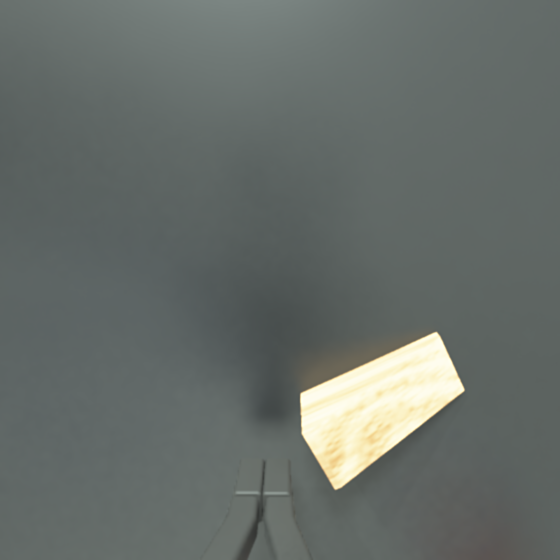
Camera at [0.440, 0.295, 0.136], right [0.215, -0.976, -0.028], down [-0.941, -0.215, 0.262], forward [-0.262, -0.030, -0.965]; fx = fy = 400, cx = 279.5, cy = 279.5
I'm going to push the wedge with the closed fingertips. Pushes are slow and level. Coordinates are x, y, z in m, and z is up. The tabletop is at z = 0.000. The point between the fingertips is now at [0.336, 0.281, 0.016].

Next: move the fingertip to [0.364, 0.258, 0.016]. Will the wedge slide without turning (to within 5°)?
No.
